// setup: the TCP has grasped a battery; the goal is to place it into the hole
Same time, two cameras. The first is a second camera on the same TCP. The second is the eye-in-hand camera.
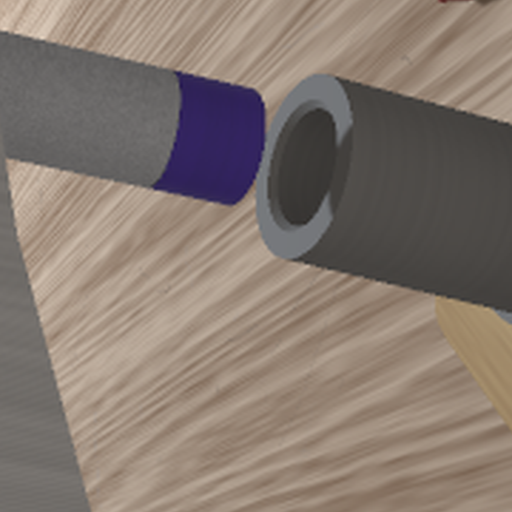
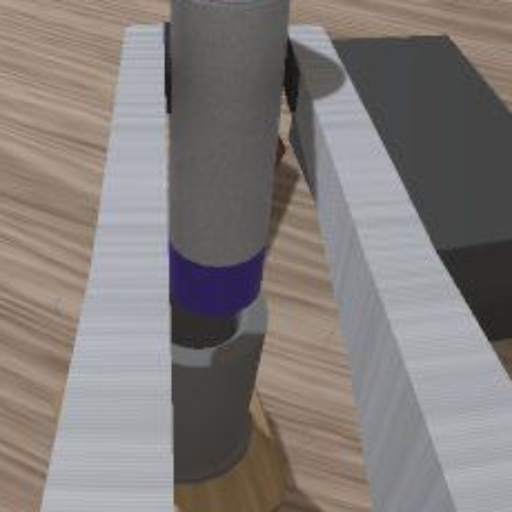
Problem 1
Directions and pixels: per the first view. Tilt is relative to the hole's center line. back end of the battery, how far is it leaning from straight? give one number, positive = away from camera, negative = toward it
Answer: +2°

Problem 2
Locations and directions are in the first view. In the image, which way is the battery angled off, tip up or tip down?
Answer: Tip up

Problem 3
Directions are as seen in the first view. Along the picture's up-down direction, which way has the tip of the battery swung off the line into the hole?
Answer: Upward

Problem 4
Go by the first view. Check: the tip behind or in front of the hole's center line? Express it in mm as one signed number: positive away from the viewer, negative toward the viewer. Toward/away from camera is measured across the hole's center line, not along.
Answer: -3.8

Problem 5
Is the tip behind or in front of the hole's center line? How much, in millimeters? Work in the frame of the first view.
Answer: in front, 3.8 mm
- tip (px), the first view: (241, 147)
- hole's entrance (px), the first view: (300, 164)
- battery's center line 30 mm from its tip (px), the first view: (53, 105)
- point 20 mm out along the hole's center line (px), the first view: (183, 135)
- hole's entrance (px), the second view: (196, 310)
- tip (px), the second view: (214, 282)
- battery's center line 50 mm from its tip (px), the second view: (227, 63)
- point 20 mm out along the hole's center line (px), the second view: (204, 243)
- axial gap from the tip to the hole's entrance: 12.0 mm
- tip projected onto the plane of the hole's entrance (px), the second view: (209, 321)
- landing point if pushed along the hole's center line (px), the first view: (312, 165)

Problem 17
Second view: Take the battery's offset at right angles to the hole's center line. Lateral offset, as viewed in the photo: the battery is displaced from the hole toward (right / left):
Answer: Right

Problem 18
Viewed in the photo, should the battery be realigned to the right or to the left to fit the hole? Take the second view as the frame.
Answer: Left

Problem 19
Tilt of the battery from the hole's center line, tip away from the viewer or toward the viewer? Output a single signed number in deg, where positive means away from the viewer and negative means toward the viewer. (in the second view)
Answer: 0
